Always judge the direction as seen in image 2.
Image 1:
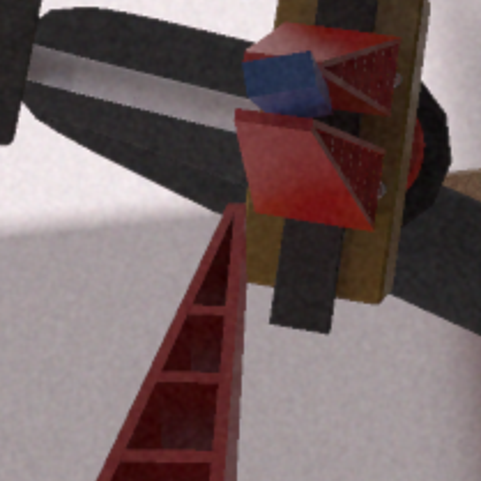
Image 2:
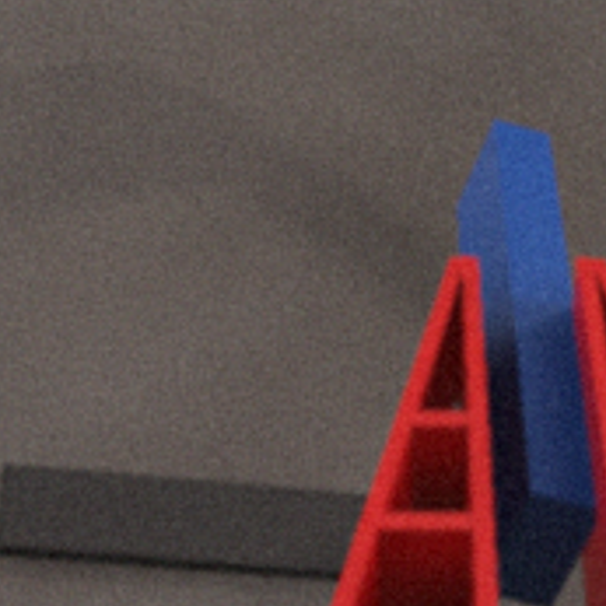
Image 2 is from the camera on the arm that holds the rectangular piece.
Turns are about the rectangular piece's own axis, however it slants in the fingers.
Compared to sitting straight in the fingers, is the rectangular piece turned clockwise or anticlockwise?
Clockwise

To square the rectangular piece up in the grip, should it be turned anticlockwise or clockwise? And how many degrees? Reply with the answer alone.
18.1° anticlockwise
